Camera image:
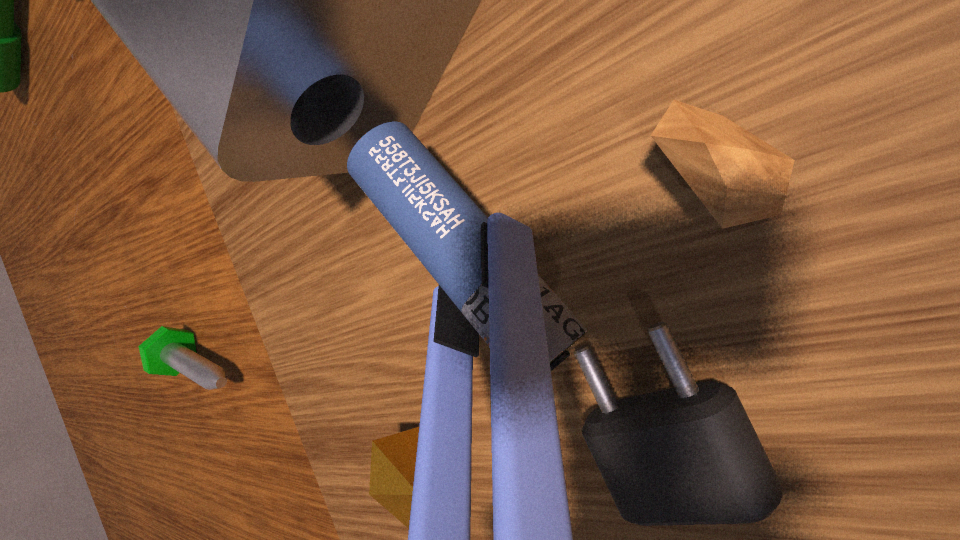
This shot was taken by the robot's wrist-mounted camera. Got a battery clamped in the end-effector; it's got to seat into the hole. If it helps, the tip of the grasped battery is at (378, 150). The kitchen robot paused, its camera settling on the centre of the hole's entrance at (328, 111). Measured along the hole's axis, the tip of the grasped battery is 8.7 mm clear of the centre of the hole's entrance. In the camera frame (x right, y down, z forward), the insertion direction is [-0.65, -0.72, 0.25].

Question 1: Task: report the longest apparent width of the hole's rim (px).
83 px
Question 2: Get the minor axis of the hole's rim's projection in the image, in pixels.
58 px
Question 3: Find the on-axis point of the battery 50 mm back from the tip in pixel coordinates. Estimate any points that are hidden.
(509, 305)
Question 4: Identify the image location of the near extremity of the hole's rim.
(307, 88)
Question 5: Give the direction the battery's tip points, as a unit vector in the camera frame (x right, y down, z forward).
[-0.63, -0.74, 0.24]
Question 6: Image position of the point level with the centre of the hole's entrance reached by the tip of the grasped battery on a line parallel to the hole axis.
(357, 127)
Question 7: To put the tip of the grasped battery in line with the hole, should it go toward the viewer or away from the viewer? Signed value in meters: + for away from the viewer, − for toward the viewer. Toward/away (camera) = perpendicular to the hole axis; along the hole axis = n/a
-0.0113
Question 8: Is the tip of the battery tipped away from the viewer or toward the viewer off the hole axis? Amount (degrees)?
0 deg
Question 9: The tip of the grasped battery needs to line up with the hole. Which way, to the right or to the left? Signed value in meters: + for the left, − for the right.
0.0025
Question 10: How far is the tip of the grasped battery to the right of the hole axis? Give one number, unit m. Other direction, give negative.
0.0025
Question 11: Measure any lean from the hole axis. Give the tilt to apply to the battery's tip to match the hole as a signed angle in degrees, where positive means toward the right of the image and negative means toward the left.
-2°
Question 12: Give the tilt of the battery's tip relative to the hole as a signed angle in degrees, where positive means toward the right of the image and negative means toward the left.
+2°
